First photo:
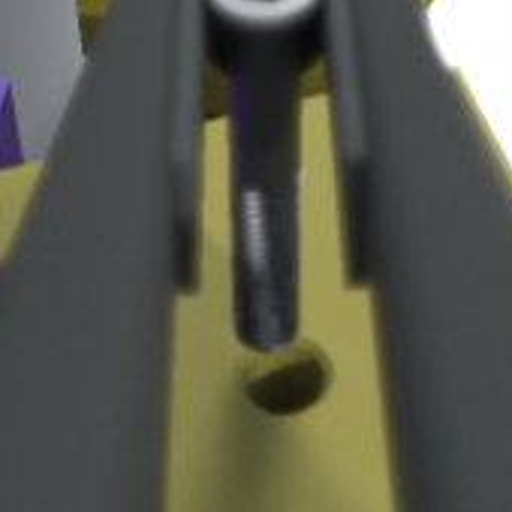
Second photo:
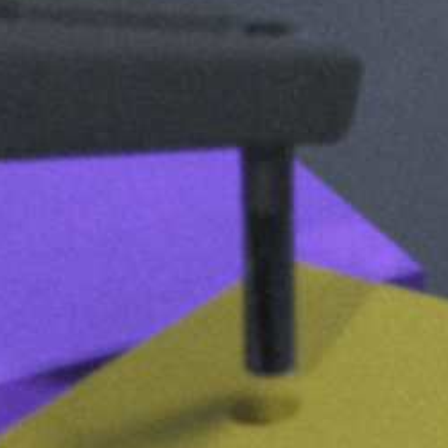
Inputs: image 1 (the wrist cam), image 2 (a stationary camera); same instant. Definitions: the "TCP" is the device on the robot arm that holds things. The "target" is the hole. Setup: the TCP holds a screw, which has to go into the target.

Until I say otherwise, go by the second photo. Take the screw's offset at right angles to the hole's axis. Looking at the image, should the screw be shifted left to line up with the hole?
Yes
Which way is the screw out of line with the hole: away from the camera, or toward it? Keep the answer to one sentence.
It is out of line away from the camera.
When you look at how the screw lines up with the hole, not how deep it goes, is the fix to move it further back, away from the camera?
No
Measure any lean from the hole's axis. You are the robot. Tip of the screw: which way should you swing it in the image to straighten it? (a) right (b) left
a
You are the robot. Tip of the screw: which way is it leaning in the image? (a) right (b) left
b
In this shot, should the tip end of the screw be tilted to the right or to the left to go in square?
It should be tilted to the right.
